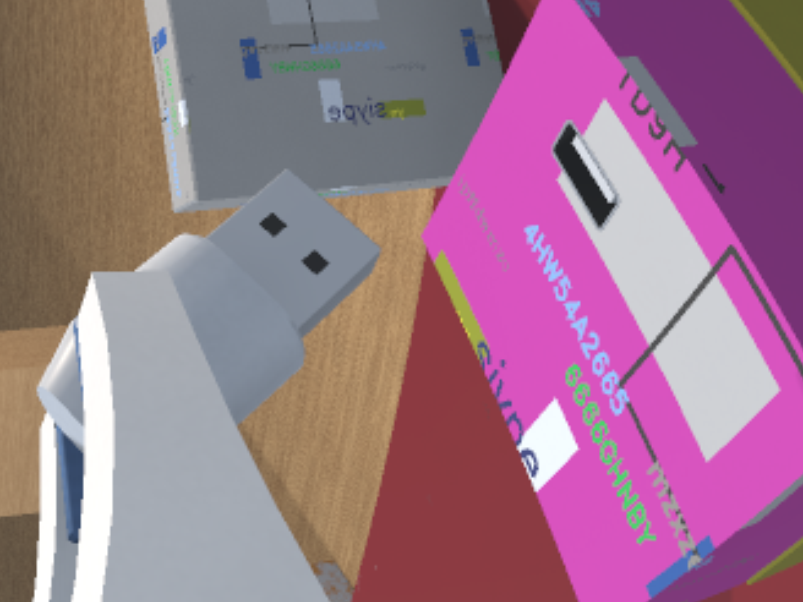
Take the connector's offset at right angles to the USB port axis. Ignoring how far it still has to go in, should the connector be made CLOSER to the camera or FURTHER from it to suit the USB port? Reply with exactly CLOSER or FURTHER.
FURTHER

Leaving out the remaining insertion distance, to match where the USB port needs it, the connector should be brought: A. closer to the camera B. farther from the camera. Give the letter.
B

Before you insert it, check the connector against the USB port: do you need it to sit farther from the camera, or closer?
Farther

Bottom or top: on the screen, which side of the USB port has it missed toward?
bottom

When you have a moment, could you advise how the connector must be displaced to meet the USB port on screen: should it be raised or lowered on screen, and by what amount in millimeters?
Raised, 2 mm

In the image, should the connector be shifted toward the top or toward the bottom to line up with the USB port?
Toward the top

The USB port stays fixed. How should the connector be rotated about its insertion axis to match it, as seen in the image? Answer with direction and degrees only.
counterclockwise 4 degrees

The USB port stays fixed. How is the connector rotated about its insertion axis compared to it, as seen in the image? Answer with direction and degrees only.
clockwise 4 degrees

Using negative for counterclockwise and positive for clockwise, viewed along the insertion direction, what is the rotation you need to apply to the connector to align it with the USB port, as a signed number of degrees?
-4°

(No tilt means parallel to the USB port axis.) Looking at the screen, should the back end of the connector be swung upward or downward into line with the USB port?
upward

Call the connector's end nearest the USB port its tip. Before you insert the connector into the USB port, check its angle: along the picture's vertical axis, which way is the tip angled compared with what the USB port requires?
Up

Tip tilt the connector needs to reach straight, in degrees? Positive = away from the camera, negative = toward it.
-8°
